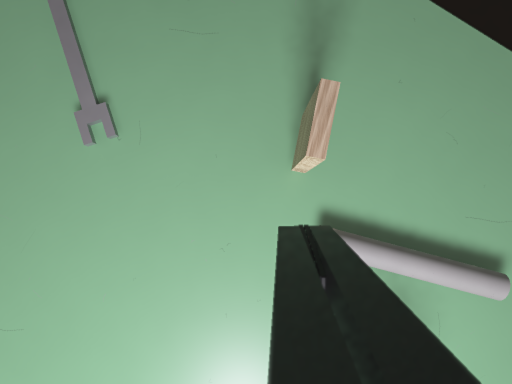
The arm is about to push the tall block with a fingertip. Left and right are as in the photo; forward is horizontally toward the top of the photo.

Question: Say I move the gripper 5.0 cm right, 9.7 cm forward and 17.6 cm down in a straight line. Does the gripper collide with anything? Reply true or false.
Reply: true
